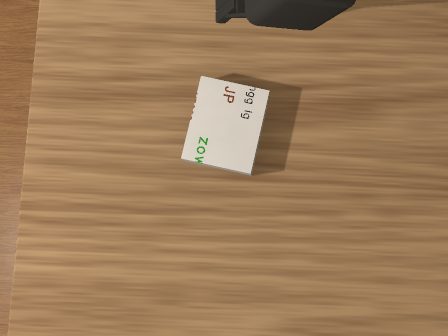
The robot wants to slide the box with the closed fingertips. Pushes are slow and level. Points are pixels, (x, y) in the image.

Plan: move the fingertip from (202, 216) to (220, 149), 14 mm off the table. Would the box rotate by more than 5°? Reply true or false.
false
